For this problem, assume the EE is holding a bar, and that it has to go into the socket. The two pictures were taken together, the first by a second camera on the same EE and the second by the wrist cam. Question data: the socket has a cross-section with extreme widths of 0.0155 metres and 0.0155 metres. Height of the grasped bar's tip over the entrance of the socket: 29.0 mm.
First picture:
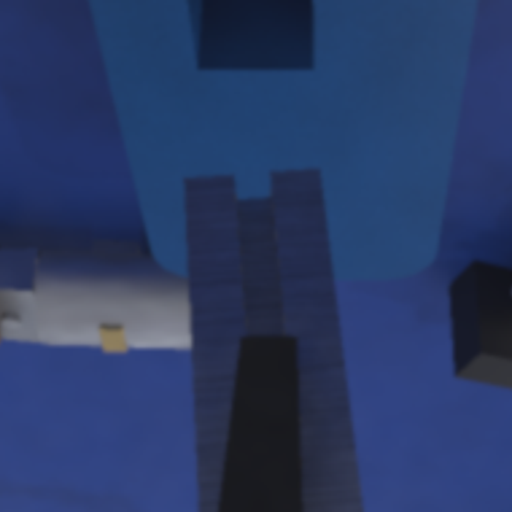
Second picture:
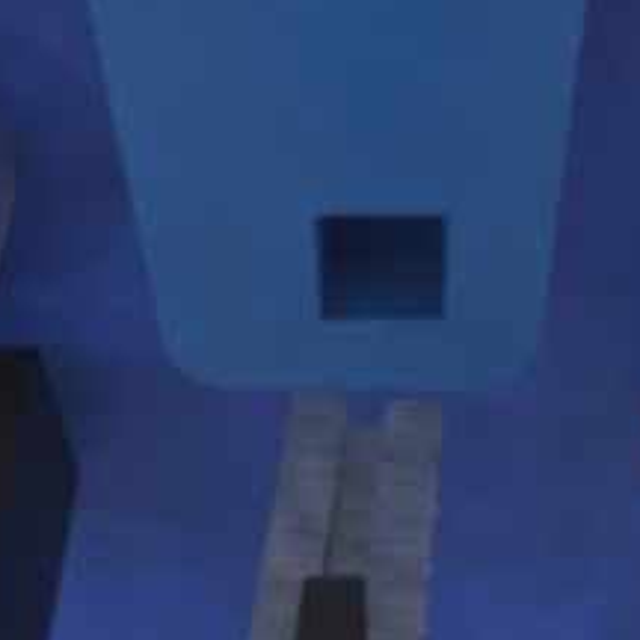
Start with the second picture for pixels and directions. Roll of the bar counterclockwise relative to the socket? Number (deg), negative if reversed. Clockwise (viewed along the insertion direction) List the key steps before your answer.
Across its tip, its midline runs from (298, 440) to (440, 451)
Matched to the socket, that would run from (299, 440) to (440, 451)
So it's rolled about 0°
=> 0
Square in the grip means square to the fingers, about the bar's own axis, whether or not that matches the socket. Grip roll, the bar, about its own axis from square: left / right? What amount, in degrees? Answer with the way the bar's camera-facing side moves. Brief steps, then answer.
Across its tip, its midline runs from (298, 440) to (440, 451)
Square in the fingers, that would run from (298, 440) to (440, 451)
So it's rolled about 0°
=> 0°
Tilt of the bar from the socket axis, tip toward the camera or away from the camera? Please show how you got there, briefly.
Tip at (369, 446)
10 mm back along its center line: (358, 523)
If it were straight, that would be at (368, 520)
The difference has a component of 3.3 px away from the camera
At about 6.24 px/mm, that's 3.3 / 6.24 = 0.5 mm
Its back end leans asin(0.5 / 10) = 3° that way, so its tip points toward the camera
=> Toward
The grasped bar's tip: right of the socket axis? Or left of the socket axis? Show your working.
Tip at (369, 446), socket at (382, 269)
Gap along the axis ≈ 29.0 mm
Pushed straight in, it lands at (372, 262)
Its miss has a component of 10.4 px left
Scale that way ≈ 8.42 px/mm
Offset = 10.4 / 8.42 = 1.2 mm
=> Left
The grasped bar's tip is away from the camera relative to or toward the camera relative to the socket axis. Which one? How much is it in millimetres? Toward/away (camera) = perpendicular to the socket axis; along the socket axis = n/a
Toward, 1.0 mm
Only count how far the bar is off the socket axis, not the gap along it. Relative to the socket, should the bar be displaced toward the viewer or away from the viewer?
Away from the viewer
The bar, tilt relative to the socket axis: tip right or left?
Right
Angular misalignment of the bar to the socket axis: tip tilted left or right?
Right
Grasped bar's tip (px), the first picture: (255, 217)
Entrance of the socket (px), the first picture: (252, 25)
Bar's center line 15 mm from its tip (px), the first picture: (265, 324)
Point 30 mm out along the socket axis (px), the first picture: (244, 218)
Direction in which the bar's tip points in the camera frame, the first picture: [-0.10, -0.87, 0.49]
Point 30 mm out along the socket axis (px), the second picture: (381, 460)
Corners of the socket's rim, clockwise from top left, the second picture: (313, 214), (450, 214), (445, 320), (320, 320)
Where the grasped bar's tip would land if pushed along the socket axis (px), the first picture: (262, 31)
